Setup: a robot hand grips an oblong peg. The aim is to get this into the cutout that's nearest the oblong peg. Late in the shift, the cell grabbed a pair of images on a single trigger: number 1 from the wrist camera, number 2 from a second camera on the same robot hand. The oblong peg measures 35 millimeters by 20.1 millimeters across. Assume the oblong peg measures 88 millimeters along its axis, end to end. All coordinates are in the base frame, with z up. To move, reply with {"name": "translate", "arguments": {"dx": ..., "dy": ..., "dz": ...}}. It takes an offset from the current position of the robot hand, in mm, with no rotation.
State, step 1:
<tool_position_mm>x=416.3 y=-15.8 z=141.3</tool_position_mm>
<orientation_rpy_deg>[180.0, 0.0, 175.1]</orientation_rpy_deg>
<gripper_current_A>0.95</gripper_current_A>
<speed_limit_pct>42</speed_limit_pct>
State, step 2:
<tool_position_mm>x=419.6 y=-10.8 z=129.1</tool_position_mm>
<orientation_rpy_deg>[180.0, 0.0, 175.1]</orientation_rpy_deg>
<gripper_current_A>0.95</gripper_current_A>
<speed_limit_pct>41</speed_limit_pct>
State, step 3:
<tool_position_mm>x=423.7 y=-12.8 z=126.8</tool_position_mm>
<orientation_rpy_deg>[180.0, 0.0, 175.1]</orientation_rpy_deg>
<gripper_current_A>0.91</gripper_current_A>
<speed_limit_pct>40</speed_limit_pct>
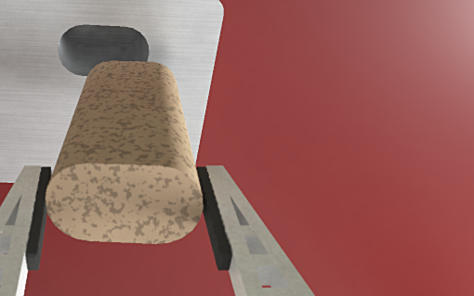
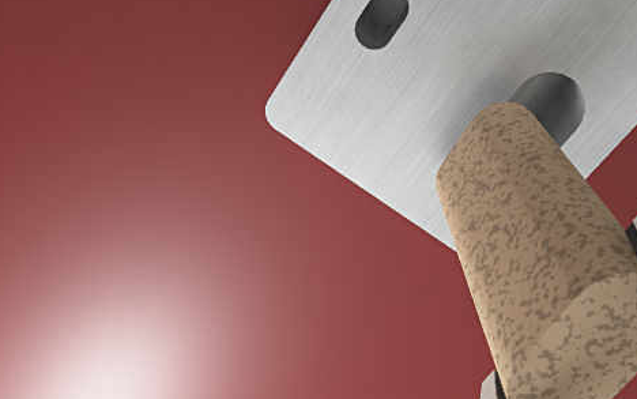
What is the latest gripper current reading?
0.91 A
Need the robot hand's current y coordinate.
-12.8
